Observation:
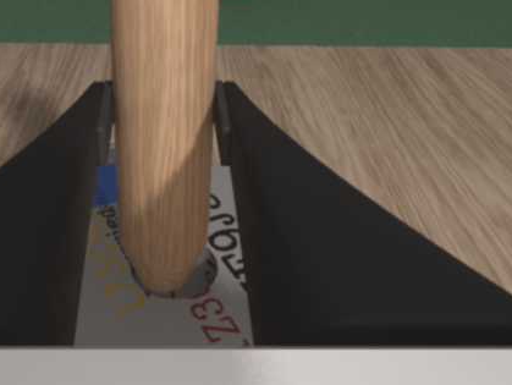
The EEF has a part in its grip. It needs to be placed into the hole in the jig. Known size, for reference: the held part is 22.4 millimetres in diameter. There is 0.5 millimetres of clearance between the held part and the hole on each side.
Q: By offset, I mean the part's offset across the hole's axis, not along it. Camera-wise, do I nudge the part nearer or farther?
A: farther

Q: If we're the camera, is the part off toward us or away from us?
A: toward us

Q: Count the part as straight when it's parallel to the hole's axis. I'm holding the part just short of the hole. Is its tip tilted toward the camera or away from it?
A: Toward the camera.

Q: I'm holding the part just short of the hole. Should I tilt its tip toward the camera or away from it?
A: Away from the camera.

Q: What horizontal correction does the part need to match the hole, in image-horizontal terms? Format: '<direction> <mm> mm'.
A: right 2.7 mm

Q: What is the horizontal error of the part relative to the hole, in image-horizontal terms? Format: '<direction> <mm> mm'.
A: left 2.7 mm
